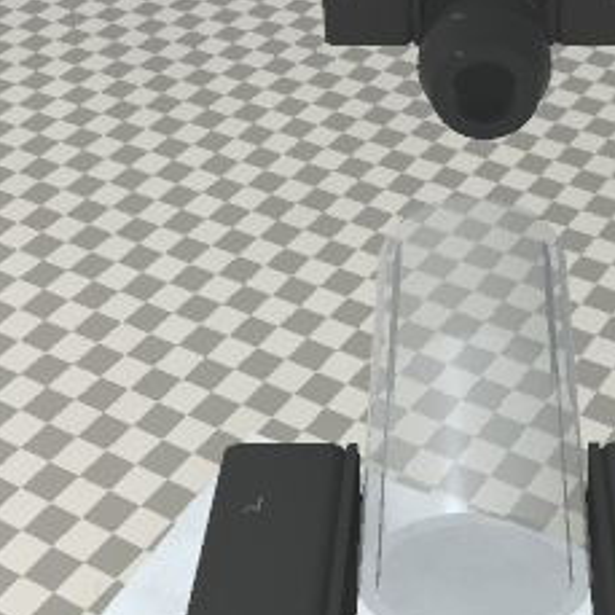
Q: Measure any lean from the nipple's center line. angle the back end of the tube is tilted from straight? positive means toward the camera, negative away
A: -6°
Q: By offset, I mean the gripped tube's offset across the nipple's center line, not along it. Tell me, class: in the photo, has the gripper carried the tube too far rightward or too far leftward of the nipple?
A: It has carried it too far leftward.
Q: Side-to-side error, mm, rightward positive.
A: -1.8 mm
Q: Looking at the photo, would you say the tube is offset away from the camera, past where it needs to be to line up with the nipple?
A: Yes
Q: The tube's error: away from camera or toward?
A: Away from the camera.
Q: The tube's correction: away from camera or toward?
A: Toward the camera.
